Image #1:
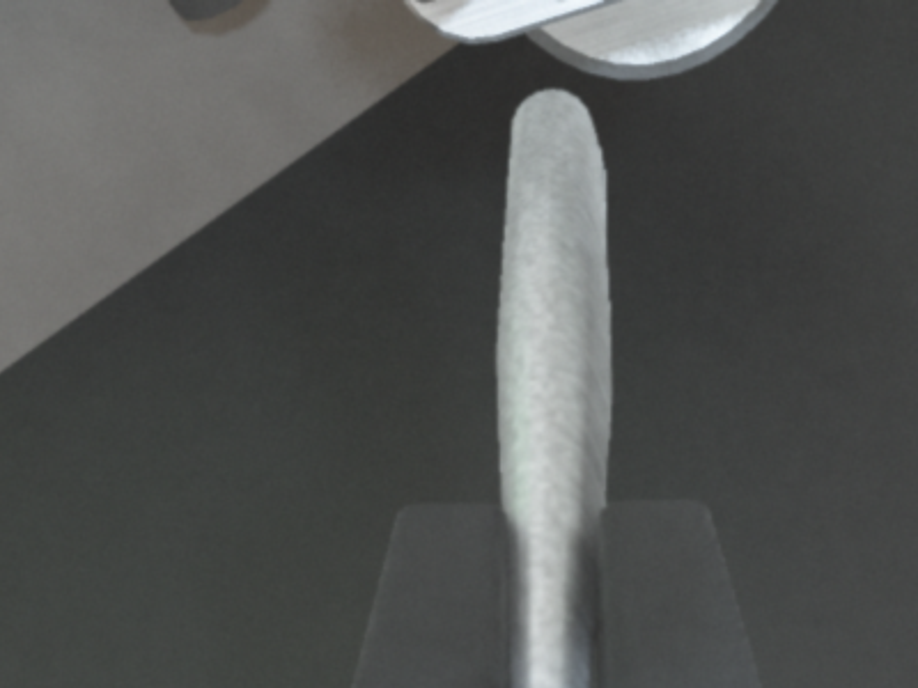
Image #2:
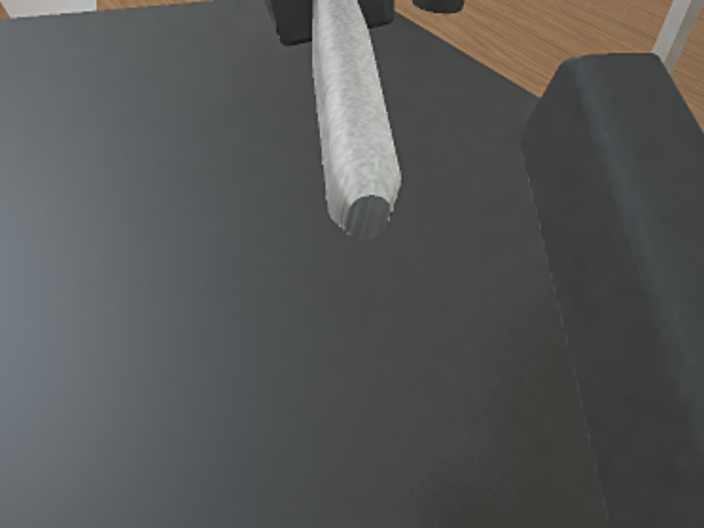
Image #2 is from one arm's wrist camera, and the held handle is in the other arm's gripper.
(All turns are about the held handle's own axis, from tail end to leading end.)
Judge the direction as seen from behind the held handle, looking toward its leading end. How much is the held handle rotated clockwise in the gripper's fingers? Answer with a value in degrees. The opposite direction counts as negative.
-18.6
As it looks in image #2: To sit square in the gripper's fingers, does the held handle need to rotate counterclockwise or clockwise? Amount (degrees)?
counterclockwise, 18.6°
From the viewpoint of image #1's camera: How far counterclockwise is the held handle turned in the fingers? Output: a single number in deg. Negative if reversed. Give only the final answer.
18.6
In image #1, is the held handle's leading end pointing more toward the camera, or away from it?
away
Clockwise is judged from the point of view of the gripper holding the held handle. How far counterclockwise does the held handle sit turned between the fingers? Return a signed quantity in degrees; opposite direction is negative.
18.6
